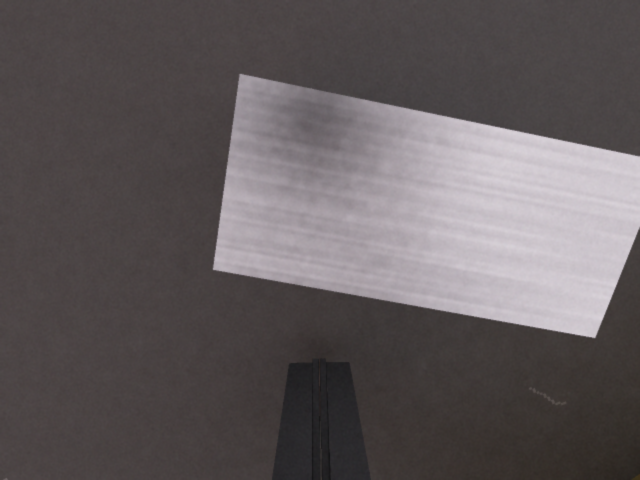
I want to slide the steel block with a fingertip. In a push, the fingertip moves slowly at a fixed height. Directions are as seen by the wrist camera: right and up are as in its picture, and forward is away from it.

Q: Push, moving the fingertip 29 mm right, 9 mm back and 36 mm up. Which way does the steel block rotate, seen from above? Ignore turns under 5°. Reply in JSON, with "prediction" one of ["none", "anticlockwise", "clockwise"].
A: {"prediction": "anticlockwise"}
